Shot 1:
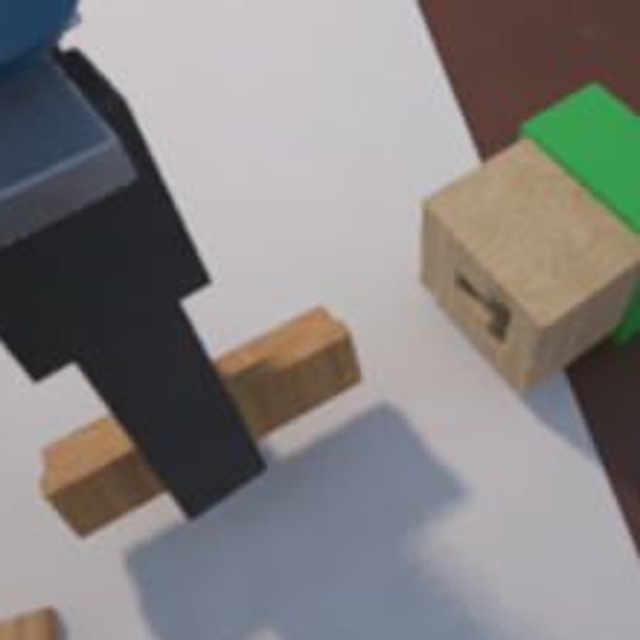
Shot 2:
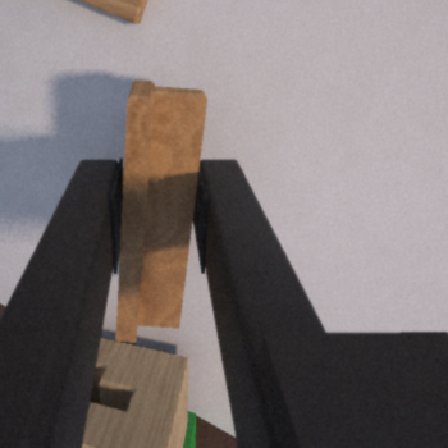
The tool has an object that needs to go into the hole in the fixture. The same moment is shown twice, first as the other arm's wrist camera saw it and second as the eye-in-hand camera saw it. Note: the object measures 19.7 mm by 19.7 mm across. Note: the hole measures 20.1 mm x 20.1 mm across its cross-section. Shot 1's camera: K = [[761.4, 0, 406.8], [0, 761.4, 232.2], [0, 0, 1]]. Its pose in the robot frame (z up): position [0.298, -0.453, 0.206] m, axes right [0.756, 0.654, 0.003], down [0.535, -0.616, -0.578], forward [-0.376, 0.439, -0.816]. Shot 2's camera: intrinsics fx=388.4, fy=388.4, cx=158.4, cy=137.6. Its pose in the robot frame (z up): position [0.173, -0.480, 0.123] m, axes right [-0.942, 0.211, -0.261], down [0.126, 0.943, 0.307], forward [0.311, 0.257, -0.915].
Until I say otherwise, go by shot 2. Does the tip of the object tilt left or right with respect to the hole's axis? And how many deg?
4° left

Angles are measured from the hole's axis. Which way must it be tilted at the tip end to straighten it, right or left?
right

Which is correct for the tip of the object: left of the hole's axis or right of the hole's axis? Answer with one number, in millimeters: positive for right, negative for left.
+16.3

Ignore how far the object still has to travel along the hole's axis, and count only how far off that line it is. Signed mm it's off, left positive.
-16.3 mm

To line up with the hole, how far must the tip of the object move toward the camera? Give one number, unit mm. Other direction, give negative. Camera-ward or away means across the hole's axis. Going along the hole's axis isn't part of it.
-3.4

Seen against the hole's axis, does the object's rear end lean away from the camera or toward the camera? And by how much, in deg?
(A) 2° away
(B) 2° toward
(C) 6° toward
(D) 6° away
B

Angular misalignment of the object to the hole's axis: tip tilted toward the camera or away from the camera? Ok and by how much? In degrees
2° away

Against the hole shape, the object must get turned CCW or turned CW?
CW

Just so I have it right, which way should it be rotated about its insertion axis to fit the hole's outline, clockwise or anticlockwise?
Clockwise
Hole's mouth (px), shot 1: (480, 305)
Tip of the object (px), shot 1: (341, 333)
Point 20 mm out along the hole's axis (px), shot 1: (420, 345)
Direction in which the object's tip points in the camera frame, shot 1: [0.85, -0.43, 0.31]
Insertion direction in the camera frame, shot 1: [0.80, -0.49, 0.35]
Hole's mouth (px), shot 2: (103, 392)
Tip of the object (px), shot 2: (148, 319)
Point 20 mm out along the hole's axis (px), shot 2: (100, 349)
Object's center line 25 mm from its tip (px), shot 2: (154, 256)
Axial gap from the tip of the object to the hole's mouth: 33.9 mm
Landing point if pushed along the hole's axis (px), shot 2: (149, 396)
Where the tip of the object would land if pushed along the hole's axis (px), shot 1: (442, 269)
